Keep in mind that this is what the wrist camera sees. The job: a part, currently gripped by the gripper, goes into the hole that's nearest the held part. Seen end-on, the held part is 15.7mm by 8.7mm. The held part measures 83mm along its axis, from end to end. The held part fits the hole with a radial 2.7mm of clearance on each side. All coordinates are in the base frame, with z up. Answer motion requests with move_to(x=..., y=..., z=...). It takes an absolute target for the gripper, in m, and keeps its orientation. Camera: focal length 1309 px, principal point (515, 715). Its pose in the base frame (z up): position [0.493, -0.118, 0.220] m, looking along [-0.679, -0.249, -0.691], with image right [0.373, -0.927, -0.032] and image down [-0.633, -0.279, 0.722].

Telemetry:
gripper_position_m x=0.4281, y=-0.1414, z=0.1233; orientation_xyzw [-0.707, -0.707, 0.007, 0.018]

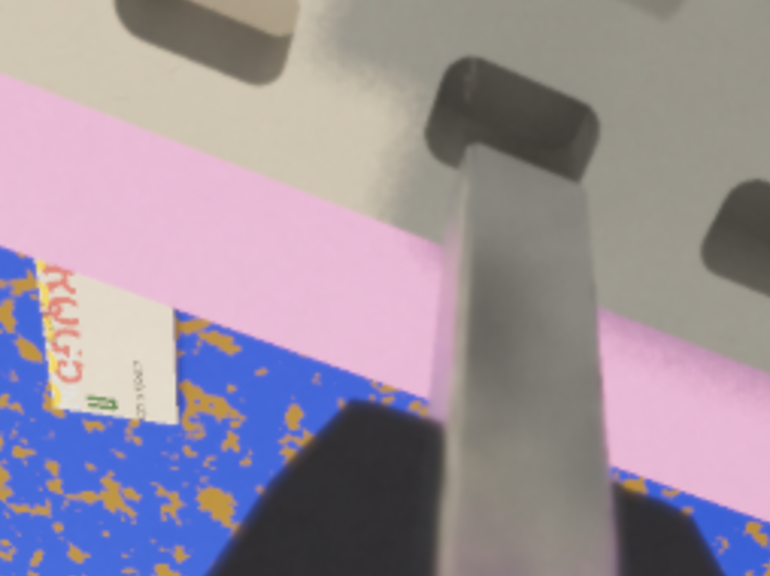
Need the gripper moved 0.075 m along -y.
move_to(x=0.4281, y=-0.2164, z=0.1233)
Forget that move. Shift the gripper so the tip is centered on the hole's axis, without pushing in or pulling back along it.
move_to(x=0.4301, y=-0.1395, z=0.1233)
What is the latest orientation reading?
[-0.707, -0.707, 0.007, 0.018]
